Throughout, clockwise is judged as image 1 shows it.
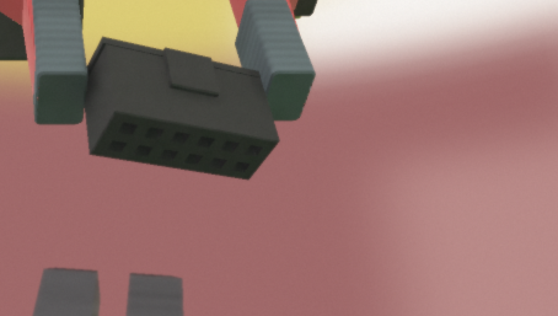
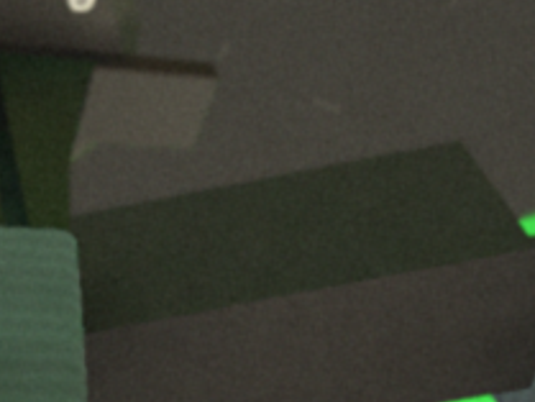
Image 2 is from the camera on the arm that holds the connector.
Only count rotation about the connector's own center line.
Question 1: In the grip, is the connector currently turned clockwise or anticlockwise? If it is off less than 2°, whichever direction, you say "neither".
Clockwise

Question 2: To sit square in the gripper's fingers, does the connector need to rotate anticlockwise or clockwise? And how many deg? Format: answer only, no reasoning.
Anticlockwise, 16°
